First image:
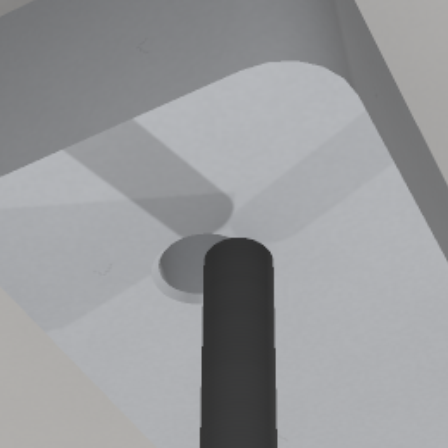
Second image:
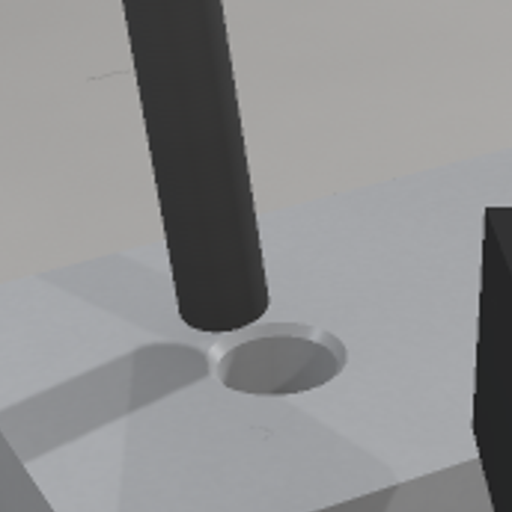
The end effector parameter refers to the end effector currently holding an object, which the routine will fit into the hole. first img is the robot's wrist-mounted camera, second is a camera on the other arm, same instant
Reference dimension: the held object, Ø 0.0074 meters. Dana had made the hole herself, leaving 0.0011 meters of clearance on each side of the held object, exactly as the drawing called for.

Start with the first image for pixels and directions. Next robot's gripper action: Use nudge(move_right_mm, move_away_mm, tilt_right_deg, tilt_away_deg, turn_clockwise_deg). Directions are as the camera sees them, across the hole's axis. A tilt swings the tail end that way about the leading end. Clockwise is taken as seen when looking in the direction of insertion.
nudge(-3.9, 3.7, 6, 5, 0)
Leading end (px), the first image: (238, 263)
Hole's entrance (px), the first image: (203, 269)
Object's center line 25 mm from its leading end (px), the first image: (238, 445)
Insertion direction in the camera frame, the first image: [-0.10, -0.82, 0.56]
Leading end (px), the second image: (224, 305)
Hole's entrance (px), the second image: (276, 357)
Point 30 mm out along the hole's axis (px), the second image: (251, 9)
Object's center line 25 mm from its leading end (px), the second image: (178, 36)
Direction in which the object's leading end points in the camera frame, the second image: [0.15, 0.90, 0.41]
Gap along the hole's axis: 3.0 mm
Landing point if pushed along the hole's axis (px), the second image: (226, 337)
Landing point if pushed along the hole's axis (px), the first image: (235, 242)
